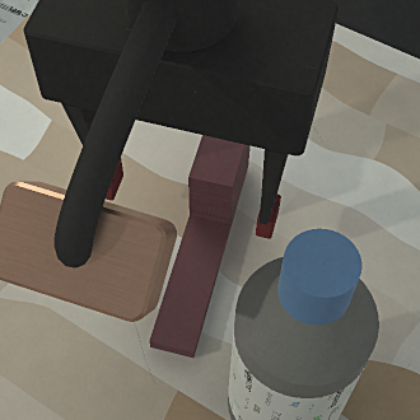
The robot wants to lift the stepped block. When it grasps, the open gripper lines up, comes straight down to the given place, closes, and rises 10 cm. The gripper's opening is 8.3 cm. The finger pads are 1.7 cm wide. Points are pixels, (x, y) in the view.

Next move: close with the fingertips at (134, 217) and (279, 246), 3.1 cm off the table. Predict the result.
The fingers miss it, and close on air.
